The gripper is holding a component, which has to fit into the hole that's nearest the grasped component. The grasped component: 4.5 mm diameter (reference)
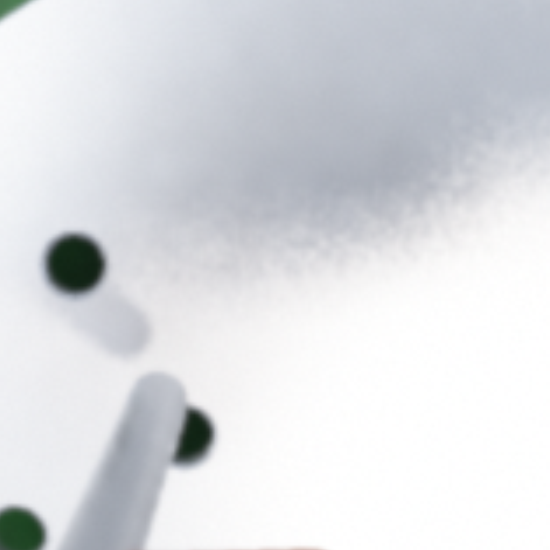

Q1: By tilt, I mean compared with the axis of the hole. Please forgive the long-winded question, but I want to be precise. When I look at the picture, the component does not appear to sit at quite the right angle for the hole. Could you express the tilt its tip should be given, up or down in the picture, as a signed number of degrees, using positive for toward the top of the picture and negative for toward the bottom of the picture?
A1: -4°

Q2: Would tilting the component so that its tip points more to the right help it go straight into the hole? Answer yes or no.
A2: no

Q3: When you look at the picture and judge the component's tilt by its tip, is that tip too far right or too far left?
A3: The tip is too far right.

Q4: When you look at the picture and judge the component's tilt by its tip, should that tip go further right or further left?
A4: The tip should go further left.

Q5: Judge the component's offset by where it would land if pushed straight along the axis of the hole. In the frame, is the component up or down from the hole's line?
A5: It's up from the line in the frame.

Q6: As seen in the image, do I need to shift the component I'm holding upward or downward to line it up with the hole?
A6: downward

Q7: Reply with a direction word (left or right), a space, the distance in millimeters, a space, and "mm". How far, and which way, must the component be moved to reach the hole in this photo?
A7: right 1.6 mm

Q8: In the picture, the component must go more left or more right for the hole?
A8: More right

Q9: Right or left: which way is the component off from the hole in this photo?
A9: It's off to the left.
